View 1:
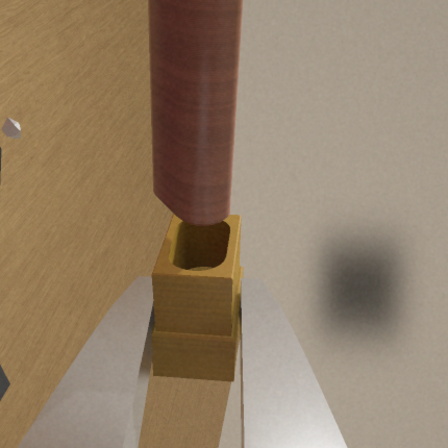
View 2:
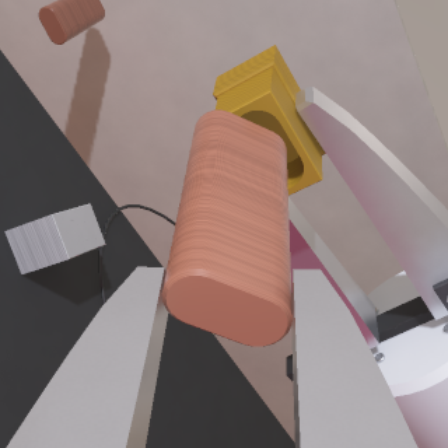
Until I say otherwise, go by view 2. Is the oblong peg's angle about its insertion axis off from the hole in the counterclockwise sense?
Yes.
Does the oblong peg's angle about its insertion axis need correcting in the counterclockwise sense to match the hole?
No.
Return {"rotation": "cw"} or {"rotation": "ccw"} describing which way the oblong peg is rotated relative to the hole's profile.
{"rotation": "ccw"}
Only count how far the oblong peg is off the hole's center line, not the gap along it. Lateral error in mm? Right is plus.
-10.3 mm
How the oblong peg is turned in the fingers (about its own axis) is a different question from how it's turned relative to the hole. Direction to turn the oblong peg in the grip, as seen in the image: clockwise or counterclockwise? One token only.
counterclockwise
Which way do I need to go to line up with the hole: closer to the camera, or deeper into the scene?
Deeper into the scene.
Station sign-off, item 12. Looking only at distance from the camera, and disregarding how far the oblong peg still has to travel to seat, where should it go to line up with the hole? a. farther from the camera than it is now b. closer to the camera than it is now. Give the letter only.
a
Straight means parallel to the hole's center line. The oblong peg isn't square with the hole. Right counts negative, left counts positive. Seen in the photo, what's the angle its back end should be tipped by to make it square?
2°
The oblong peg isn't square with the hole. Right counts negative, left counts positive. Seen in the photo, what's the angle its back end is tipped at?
-2°
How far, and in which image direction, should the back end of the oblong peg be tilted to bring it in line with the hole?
2° to the left
